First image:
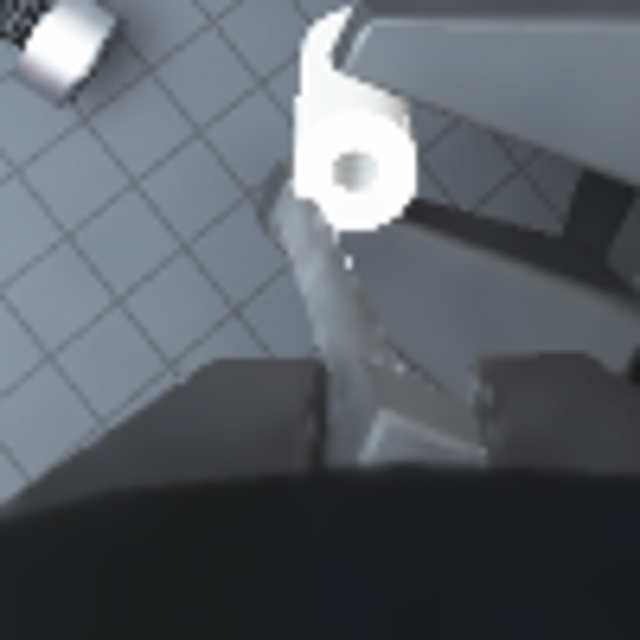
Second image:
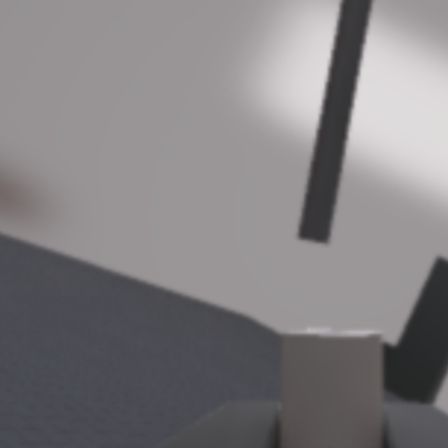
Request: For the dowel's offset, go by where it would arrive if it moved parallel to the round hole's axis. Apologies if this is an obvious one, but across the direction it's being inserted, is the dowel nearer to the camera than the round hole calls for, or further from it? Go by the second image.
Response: further
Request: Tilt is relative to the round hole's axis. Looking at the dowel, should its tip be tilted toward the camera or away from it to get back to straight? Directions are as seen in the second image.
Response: toward
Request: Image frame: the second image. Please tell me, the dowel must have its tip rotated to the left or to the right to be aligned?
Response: To the right.
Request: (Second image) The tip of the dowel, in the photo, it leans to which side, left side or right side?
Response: left
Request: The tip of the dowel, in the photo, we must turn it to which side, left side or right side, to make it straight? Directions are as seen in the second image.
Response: right
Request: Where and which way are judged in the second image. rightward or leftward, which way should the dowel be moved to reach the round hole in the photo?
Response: rightward
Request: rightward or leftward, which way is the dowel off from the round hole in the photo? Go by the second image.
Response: leftward
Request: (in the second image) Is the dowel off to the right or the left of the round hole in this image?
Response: The left
